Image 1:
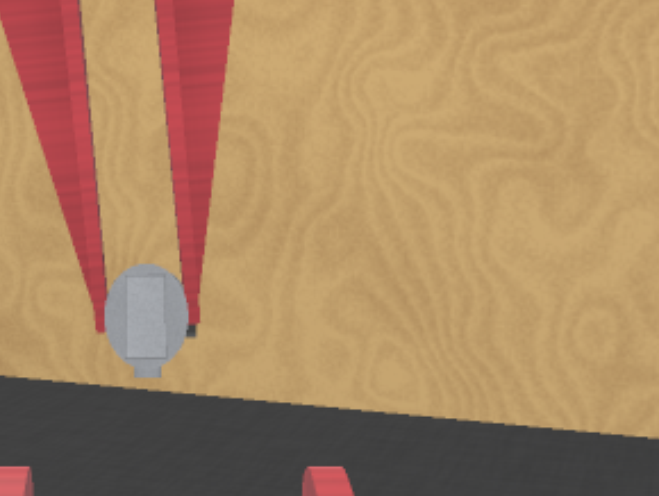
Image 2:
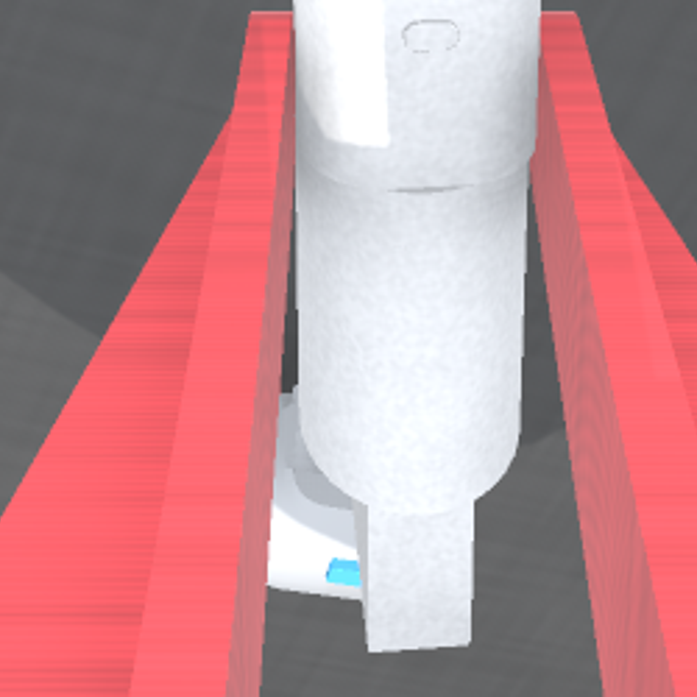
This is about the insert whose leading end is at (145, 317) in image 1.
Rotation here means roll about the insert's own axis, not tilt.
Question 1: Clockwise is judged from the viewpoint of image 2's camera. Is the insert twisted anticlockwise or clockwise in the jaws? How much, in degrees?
5 deg anticlockwise

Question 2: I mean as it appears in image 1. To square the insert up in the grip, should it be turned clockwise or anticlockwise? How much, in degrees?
5 deg anticlockwise

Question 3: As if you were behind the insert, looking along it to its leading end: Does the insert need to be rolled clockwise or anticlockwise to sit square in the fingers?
Clockwise

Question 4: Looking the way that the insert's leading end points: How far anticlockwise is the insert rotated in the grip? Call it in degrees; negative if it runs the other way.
+5

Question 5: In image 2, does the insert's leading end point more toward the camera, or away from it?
Away
